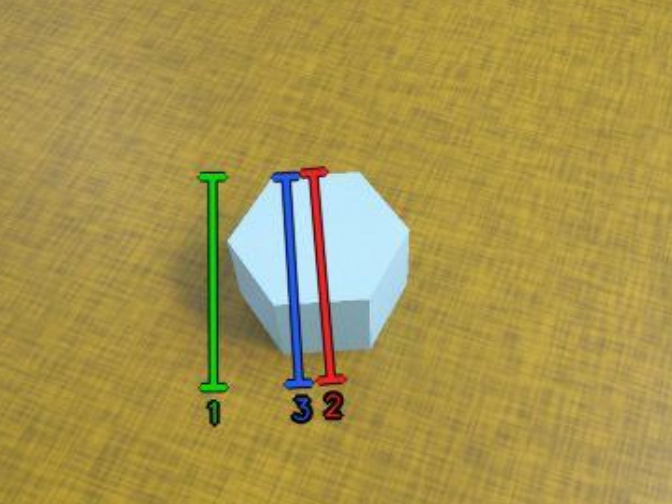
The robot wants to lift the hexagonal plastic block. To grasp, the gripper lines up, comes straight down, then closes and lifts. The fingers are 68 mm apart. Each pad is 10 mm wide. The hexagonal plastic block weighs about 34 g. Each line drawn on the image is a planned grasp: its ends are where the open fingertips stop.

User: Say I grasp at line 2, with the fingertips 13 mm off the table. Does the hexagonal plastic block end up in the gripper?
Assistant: Yes
